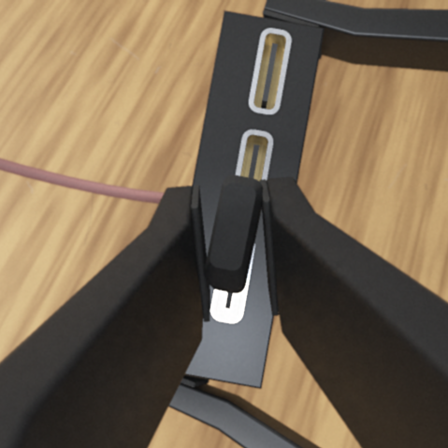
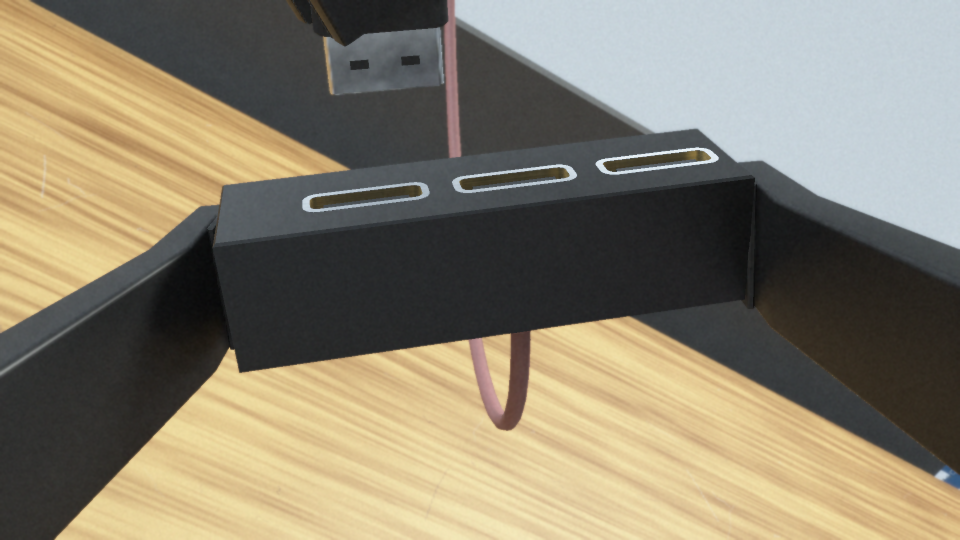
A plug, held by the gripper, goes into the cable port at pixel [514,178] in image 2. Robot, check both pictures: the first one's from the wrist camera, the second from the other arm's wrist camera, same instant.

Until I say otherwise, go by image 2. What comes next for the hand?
Tilt the plug's tail end 2 deg toward the camera, pivoting on its tip. Shift the plug 19 mm right and 2 mm away from the camera. Then slide it straight in.
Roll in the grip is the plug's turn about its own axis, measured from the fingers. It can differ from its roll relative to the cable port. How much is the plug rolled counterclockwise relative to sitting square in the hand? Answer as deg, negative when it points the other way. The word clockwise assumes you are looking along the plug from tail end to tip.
-17
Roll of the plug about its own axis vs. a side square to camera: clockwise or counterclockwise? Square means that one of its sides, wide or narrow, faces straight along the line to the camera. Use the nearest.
Counterclockwise
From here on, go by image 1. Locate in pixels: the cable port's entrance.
[251, 173]
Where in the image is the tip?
[236, 248]
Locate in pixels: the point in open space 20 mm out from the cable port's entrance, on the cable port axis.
[254, 157]
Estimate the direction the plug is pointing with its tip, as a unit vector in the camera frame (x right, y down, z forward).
[0.02, 0.10, 0.99]
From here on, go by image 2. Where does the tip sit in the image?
[386, 87]
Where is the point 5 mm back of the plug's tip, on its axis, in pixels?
[383, 55]
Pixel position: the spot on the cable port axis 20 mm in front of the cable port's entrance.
[509, 61]
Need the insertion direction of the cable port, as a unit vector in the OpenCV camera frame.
[0.06, 0.88, 0.47]
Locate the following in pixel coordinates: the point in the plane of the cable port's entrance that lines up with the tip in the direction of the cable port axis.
[398, 192]
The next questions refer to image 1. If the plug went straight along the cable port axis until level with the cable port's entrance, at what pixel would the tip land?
[235, 255]
